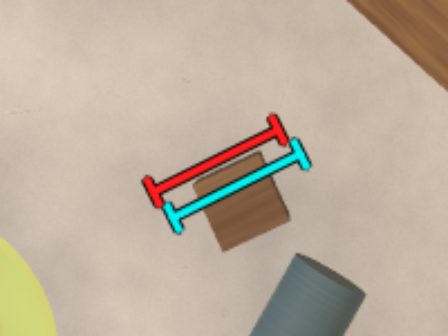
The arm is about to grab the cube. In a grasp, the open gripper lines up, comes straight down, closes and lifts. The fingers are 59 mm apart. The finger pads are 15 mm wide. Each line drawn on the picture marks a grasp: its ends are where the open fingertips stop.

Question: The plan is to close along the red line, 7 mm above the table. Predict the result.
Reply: It's held firmly, and lifts cleanly.
